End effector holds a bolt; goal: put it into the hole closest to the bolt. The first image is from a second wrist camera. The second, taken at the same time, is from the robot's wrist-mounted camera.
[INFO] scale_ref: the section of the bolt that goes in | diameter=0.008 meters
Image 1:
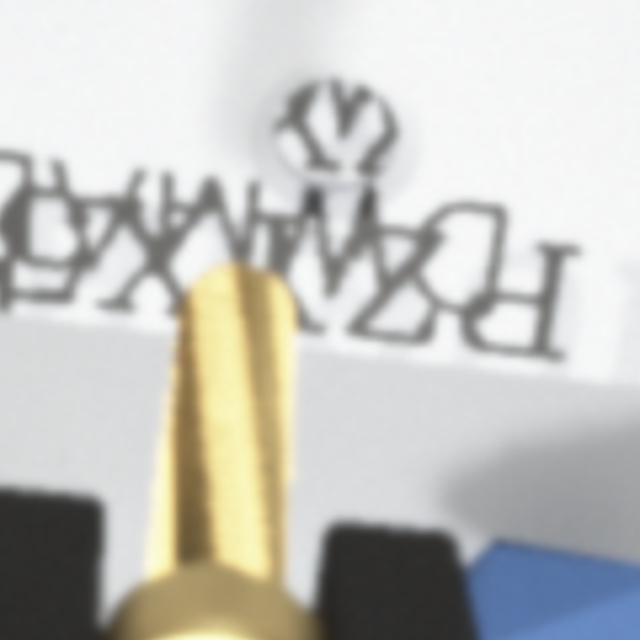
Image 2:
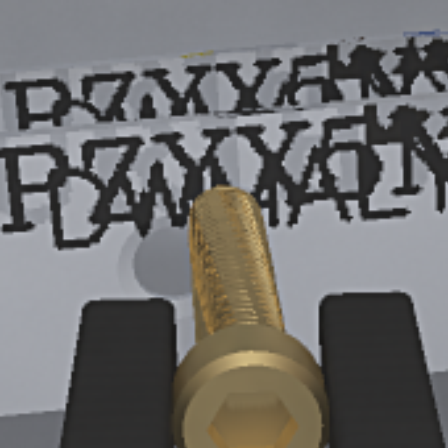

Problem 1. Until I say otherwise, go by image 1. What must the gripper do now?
Tilt the bolt's tail end 2.3 degrees to the left, pivoting on its tip. Move the bolt 5.5 mm to the right and 8.9 mm nearer to the camera. Then push it straight in.
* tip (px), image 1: (236, 310)
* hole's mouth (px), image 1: (335, 142)
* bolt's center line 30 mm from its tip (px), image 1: (218, 559)
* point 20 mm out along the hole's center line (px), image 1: (324, 275)
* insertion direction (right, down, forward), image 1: [0.10, -0.45, 0.89]
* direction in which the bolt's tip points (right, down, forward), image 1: [0.06, -0.44, 0.90]
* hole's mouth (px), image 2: (173, 267)
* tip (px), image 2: (225, 219)
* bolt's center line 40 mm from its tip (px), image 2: (248, 397)
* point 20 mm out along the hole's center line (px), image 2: (184, 342)
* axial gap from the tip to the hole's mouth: 10.1 mm
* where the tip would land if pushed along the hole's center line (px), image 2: (217, 188)
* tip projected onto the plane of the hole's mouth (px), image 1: (246, 243)
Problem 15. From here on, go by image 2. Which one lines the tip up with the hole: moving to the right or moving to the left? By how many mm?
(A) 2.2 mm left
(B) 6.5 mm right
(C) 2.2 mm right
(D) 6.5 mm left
D
